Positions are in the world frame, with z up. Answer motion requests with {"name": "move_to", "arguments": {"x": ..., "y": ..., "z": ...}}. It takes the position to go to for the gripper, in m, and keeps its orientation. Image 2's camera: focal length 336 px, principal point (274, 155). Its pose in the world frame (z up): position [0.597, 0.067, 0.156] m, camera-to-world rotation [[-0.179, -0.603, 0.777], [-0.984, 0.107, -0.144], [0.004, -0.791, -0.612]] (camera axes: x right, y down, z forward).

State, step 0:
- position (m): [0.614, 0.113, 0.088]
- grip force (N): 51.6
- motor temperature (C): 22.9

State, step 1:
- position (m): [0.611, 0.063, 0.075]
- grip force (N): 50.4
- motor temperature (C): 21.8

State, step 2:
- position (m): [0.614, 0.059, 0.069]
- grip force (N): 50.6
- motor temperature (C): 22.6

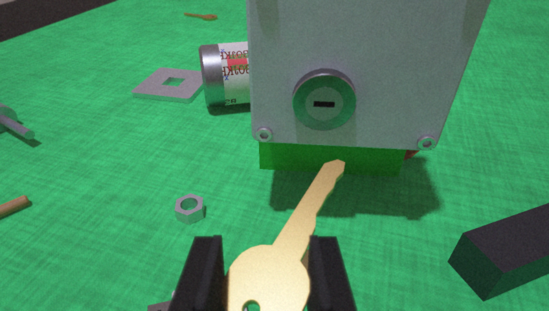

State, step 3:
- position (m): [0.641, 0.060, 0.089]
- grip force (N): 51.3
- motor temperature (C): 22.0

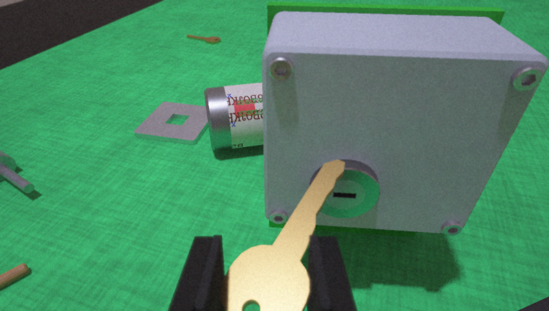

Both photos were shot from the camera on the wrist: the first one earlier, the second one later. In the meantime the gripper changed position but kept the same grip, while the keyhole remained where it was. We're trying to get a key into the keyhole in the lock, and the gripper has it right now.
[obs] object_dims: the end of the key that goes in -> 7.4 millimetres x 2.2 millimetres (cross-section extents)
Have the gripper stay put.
{"name": "move_to", "arguments": {"x": 0.641, "y": 0.060, "z": 0.089}}
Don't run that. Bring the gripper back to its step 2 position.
{"name": "move_to", "arguments": {"x": 0.614, "y": 0.059, "z": 0.069}}
